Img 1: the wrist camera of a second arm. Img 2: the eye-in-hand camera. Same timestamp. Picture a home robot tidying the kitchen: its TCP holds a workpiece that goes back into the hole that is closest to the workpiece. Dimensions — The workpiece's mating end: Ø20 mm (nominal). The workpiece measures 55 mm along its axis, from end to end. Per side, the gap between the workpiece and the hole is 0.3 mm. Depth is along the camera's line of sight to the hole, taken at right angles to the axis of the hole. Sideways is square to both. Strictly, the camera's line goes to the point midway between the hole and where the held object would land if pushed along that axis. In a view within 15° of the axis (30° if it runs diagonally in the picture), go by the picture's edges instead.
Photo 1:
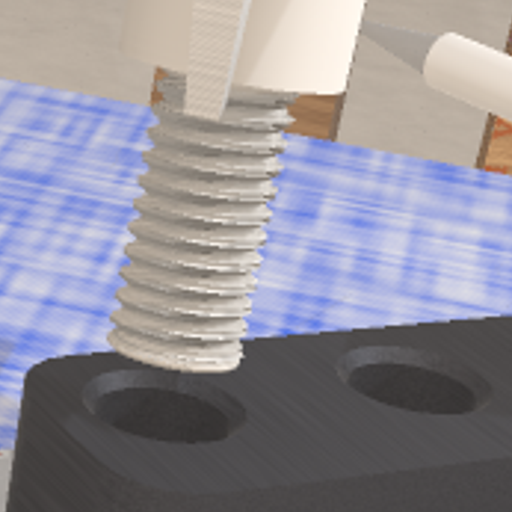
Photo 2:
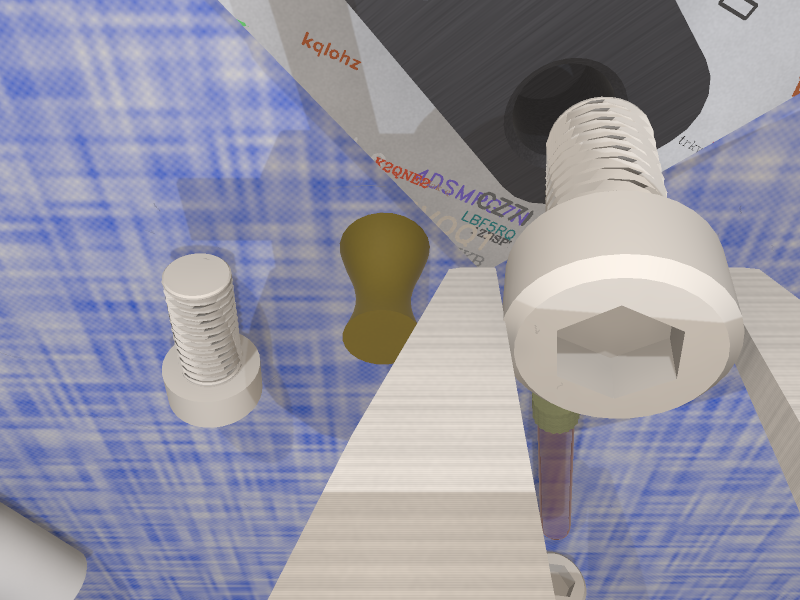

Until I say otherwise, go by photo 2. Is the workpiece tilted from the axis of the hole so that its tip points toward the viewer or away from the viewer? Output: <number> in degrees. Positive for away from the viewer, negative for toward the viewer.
5
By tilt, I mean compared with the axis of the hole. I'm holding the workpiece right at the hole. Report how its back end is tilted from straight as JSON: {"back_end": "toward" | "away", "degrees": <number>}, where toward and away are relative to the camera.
{"back_end": "toward", "degrees": 5}
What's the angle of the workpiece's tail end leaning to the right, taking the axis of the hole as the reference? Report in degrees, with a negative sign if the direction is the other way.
-8
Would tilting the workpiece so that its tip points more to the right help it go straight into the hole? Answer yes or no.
no
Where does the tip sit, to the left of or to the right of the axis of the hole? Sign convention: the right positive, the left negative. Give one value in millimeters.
4.2
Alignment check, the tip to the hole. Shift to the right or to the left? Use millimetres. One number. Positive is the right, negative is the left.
-4.2
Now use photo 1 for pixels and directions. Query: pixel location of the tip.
(172, 353)
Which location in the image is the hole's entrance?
(164, 405)
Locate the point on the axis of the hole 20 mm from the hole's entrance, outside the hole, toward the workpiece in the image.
(188, 276)
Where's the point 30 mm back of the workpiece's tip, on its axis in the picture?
(216, 139)
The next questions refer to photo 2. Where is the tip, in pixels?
(598, 142)
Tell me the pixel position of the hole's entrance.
(565, 117)
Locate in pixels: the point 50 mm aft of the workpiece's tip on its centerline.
(615, 329)
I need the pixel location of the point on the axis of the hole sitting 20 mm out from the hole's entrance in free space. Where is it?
(584, 172)
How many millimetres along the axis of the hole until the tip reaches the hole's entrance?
10.0 mm
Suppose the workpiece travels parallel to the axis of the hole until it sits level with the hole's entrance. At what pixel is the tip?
(588, 116)
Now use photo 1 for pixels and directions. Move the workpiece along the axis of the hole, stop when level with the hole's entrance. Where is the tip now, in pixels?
(160, 417)
